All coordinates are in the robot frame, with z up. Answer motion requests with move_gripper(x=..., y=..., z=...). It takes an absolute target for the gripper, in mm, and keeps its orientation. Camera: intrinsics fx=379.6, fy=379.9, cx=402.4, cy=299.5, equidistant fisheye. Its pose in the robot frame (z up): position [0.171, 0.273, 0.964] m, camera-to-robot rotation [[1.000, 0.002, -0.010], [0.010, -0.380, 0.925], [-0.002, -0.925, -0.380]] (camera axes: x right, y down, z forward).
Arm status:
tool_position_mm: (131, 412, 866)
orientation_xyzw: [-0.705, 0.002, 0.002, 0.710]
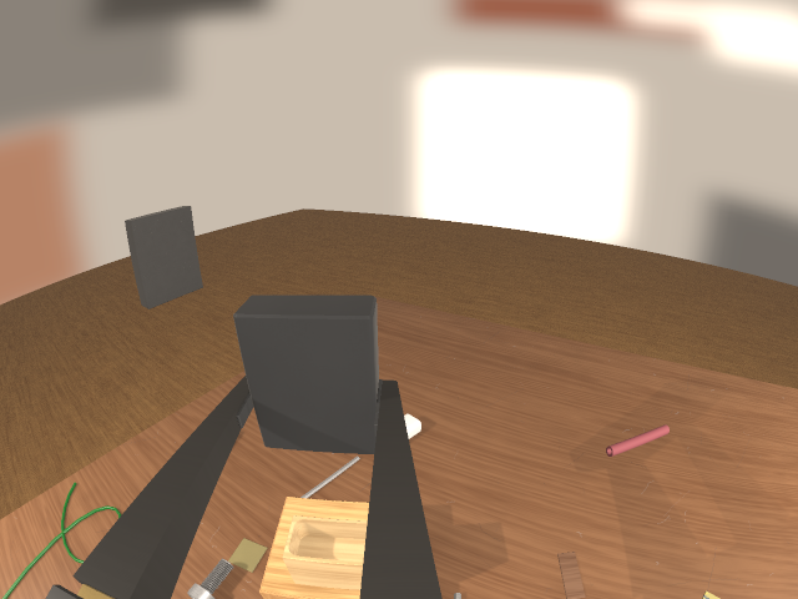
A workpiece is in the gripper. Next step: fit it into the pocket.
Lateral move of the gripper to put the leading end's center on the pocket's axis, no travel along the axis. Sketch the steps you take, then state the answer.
Now at (131, 412, 866)
Move by (-1, -5, 0)
x: 131 - 1 = 130
y: 412 - 5 = 407
z: 866 + 0 = 866
Final answer: move_gripper(x=130, y=407, z=866)
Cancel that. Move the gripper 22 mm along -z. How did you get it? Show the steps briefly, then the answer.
Now at (131, 412, 866)
Move by (0, 0, -22)
x: 131 + 0 = 131
y: 412 + 0 = 412
z: 866 - 22 = 844
Final answer: move_gripper(x=131, y=412, z=844)
